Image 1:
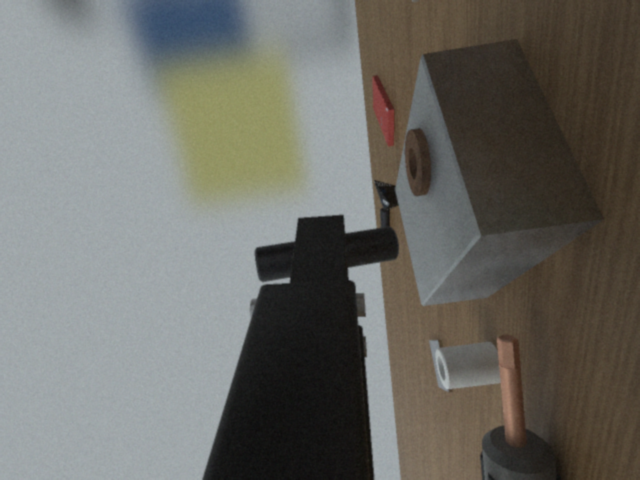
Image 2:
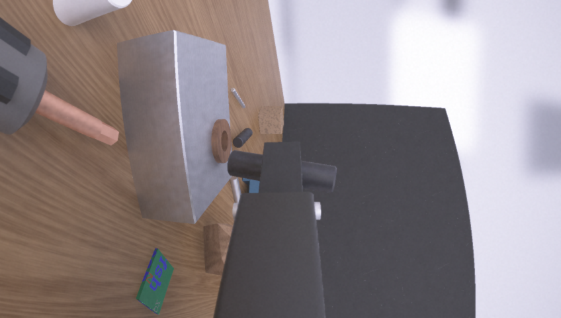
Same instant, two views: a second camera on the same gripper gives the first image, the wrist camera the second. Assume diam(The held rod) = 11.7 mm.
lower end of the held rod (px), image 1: (393, 242)
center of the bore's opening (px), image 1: (412, 163)
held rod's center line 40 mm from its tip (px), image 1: (277, 261)
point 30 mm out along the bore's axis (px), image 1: (334, 175)
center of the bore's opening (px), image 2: (224, 141)
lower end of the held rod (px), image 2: (231, 162)
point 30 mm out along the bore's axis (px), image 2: (276, 140)
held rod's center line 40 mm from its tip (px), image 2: (319, 177)
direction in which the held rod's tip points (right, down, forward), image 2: [-0.98, -0.16, 0.16]
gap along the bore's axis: 14 mm
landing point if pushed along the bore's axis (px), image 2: (203, 162)
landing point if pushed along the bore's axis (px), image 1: (433, 237)

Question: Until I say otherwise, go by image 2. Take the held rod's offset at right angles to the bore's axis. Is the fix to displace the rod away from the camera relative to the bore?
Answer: Yes

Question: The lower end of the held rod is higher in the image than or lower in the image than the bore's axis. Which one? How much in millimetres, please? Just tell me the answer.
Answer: lower, 11 mm

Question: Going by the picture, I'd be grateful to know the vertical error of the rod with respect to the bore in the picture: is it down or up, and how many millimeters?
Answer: Down, 11 mm

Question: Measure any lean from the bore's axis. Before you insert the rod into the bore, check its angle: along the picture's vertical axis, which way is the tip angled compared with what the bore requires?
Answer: Up

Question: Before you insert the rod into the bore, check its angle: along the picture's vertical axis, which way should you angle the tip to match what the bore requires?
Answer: Down

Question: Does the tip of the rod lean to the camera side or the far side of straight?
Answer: It leans to the far side, by 2.2°.

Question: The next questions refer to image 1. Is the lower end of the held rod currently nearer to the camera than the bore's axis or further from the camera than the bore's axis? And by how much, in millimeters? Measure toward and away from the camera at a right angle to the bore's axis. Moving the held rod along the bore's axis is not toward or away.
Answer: nearer, 17 mm

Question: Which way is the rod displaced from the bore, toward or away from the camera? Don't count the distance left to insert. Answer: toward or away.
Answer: toward
